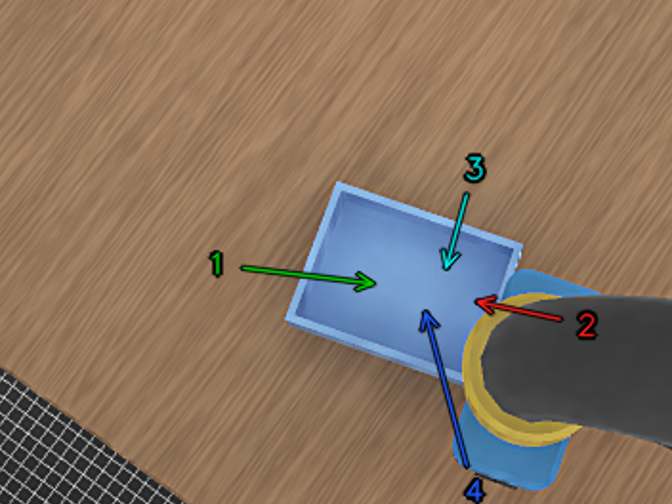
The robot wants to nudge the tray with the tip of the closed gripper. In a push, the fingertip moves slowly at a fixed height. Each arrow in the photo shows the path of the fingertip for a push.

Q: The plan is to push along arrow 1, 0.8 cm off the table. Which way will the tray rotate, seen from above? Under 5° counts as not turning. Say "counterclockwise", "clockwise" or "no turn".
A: no turn

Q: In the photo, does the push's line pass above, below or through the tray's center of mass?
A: Through it

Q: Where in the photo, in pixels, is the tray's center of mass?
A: (406, 287)

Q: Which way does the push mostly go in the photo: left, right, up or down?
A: right
